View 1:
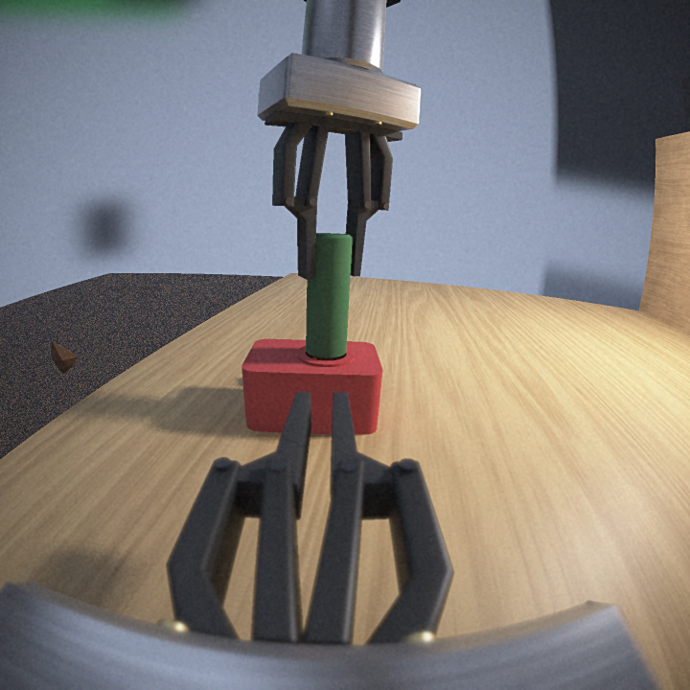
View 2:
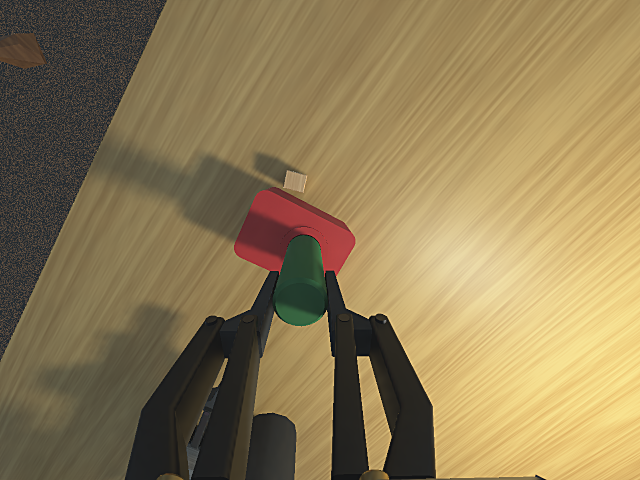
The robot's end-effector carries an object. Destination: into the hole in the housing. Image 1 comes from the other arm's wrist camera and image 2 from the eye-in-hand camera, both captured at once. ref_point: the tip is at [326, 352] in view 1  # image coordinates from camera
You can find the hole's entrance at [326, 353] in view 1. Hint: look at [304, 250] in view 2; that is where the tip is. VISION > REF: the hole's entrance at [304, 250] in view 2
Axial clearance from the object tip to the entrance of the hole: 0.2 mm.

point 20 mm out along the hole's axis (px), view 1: [326, 326]
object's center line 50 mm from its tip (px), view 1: [328, 282]
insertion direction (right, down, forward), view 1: [-0.05, 0.94, 0.33]
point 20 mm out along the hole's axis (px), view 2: [303, 259]
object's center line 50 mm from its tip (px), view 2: [302, 276]
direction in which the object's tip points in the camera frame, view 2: [-0.03, -0.29, 0.96]
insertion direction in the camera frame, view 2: [-0.03, -0.29, 0.96]
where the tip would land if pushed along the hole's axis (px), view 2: [304, 250]
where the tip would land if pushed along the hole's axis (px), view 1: [326, 353]
